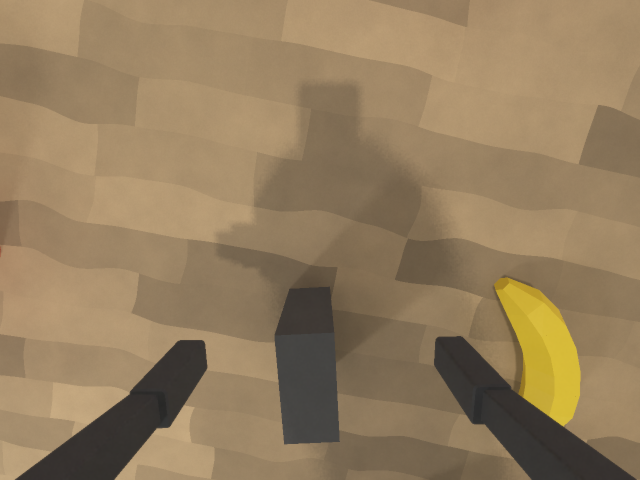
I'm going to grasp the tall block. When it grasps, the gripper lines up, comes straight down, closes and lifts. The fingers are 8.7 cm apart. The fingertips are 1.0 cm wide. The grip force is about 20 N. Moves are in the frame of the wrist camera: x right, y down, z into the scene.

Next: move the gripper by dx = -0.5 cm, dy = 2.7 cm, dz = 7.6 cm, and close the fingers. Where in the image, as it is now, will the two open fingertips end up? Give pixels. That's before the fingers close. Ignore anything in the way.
(245, 349) and (378, 347)

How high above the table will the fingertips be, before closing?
4.0 cm

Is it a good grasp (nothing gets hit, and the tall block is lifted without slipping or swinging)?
Yes.
